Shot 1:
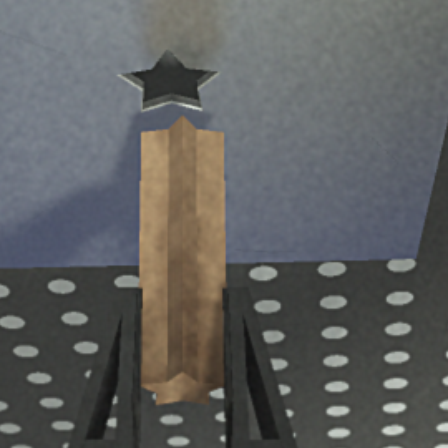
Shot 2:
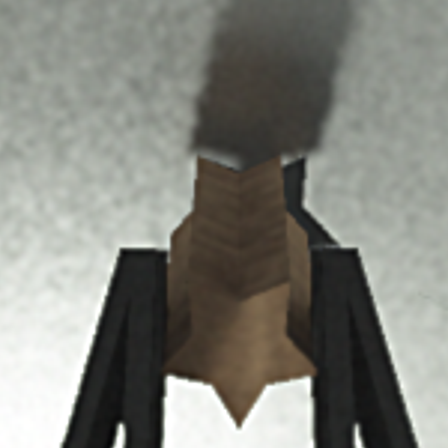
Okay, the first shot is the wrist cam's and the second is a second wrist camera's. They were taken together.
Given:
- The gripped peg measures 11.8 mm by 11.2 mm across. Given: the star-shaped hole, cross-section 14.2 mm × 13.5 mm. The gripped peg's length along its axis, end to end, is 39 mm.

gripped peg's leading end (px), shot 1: [182, 139]
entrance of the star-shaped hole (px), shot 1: [170, 84]
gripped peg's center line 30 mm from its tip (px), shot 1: [182, 326]
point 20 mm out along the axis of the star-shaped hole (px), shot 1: [169, 199]
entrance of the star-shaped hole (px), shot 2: [259, 223]
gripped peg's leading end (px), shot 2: [238, 211]
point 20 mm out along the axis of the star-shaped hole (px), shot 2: [259, 295]
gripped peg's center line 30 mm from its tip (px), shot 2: [238, 311]
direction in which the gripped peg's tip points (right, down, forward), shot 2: [0.00, -0.28, 0.96]
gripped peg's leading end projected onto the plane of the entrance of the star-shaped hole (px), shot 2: [239, 187]
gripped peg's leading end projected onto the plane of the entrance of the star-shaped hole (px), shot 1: [182, 98]
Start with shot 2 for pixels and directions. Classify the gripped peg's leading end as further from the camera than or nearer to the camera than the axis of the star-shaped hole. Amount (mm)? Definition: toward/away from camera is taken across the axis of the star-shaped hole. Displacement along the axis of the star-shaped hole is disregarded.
nearer, 3 mm
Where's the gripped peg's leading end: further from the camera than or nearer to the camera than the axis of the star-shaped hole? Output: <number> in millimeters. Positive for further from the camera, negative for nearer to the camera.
-3
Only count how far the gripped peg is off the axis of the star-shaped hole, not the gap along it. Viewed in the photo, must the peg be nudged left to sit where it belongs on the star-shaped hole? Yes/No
No
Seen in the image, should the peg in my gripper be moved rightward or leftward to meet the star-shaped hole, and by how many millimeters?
Rightward, 2 mm
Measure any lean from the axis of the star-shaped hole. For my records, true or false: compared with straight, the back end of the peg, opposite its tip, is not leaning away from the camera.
True
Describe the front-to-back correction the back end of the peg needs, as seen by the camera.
Leaning away from the camera
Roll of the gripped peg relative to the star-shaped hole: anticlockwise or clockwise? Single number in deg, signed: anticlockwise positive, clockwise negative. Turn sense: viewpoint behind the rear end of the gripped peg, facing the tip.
-2
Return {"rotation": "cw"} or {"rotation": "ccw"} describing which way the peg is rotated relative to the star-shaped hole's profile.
{"rotation": "cw"}
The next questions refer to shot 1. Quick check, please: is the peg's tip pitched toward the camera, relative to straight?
Yes
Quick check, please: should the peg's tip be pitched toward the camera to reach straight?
No
